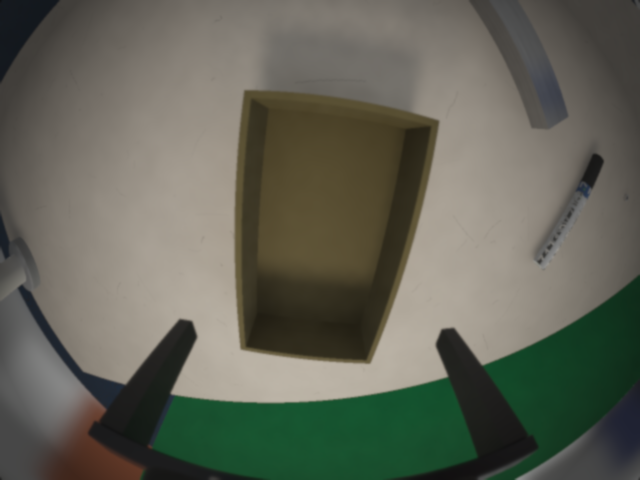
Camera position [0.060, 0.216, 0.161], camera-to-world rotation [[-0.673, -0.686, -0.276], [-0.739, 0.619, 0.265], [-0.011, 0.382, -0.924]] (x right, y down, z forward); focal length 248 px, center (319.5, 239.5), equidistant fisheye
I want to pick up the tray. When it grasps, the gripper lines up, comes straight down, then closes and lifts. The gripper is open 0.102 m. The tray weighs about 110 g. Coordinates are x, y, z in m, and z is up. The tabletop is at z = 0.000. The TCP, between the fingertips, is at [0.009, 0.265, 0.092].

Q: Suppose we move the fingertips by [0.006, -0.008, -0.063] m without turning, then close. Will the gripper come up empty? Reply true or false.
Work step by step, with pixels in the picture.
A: Open fingertips: [238, 245] and [405, 251]
Their height above the table: 0.029 m
Way in: clear.
The fingers overlap it by 0.015 m from their tips.
Width at the pads: 0.096 m
Once gripped, the pads press on it about 5° from head-on.
Weight: about 110 g
Center of mass: [321, 239], 0.006 m horizontally from the middle of where it's gripped
The pads can hold that.
Answer: false
